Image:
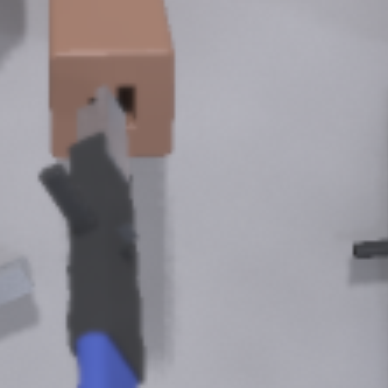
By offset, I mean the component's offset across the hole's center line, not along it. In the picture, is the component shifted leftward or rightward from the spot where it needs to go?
It's shifted leftward.

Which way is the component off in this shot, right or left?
It's off to the left.

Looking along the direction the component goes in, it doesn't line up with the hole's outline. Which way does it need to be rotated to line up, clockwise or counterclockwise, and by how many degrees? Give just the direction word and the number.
clockwise 28

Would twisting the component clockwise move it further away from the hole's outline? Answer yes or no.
No

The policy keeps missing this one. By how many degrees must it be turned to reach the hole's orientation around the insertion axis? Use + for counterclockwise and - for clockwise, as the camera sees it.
-28°
